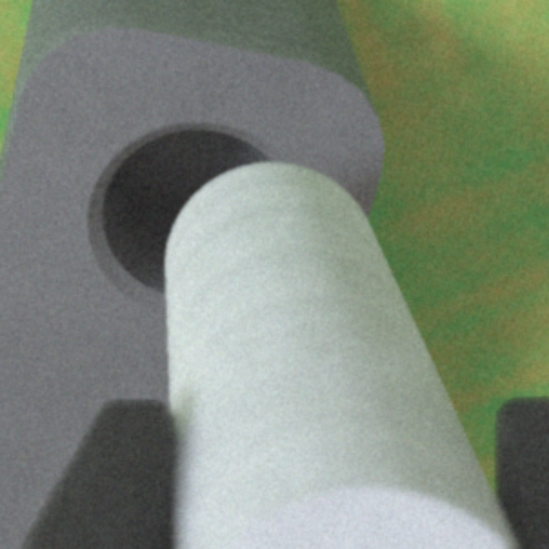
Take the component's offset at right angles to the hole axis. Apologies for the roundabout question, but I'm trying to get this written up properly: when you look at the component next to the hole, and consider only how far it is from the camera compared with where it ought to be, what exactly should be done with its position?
Move it farther from the camera
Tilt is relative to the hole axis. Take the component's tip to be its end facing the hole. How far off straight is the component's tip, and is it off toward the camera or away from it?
10°, away from the camera
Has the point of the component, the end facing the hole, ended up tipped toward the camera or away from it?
Away from it
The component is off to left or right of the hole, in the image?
Right
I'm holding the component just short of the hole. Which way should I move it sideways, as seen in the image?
Left.
